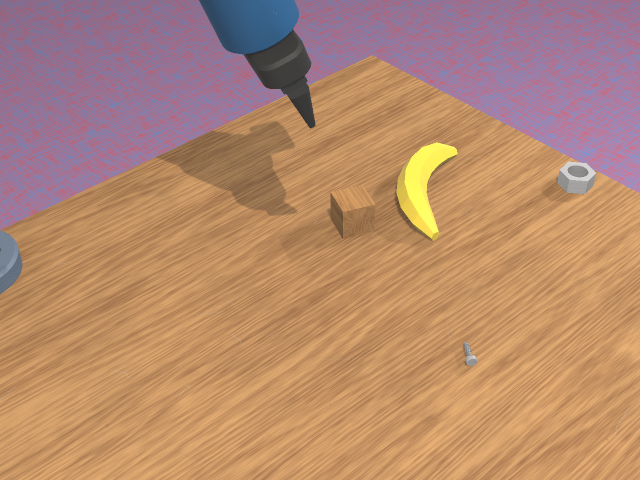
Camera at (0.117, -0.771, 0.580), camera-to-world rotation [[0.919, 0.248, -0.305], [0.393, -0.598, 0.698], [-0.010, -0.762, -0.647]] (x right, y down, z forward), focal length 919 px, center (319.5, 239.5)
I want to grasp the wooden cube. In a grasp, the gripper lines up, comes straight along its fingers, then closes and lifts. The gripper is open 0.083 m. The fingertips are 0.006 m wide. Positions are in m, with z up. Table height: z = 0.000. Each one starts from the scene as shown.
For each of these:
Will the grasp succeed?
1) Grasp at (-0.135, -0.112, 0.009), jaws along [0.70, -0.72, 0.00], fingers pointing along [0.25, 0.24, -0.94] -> Yes
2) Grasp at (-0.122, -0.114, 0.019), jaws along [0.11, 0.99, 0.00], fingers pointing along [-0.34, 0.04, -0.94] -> No
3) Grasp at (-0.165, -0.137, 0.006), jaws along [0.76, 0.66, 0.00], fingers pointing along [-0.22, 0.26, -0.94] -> No
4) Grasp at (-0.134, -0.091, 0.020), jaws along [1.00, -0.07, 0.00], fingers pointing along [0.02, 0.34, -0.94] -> No
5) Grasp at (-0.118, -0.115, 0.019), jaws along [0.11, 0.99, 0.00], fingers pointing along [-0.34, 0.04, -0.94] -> No
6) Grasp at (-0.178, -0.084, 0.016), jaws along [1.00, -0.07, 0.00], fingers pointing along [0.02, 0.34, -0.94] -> No
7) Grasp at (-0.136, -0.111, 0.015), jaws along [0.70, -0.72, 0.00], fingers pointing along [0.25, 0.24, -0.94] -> Yes
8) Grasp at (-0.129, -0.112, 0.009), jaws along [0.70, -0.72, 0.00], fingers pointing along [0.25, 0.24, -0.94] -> Yes
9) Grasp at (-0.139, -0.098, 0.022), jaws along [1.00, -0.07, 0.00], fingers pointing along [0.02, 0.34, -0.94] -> No
